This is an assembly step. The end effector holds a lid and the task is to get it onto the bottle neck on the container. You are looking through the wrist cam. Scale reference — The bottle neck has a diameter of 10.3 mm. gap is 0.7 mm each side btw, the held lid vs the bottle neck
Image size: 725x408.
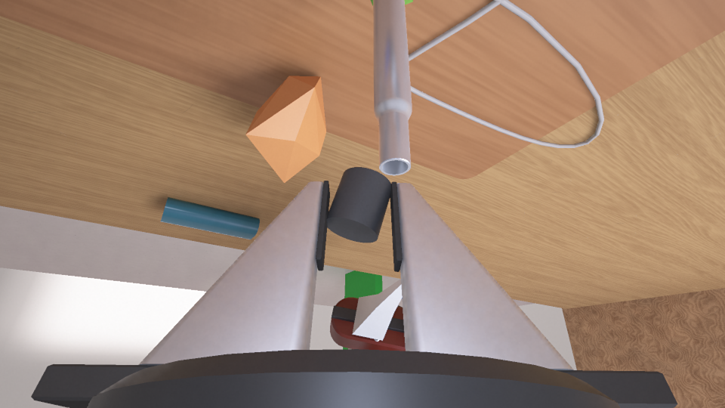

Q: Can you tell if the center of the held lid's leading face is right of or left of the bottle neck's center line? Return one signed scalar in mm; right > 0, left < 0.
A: -8.5
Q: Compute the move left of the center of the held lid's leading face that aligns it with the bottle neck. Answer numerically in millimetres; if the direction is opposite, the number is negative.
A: -8.5
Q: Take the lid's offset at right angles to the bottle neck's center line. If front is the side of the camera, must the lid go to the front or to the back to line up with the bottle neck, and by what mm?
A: To the back, 6.3 mm.
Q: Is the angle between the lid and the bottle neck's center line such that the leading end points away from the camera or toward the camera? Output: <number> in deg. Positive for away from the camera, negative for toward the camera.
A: 1.5
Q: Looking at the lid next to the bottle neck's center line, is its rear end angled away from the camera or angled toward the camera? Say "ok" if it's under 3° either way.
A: ok
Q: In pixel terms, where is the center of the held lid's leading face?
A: x=367, y=181
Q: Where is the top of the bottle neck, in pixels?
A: x=395, y=167
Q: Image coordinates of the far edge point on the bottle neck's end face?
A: x=394, y=175
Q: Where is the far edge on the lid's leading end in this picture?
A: x=368, y=194
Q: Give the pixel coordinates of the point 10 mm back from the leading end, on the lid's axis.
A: x=357, y=210
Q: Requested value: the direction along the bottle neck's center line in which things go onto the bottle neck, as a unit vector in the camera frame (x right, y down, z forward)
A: [0.01, -0.90, 0.44]
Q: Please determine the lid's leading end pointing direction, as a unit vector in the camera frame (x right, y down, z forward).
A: [0.29, -0.85, 0.43]
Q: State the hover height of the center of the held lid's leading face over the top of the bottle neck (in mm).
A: 8.7 mm
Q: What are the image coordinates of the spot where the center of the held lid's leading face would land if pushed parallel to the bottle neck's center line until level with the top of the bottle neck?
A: x=367, y=157
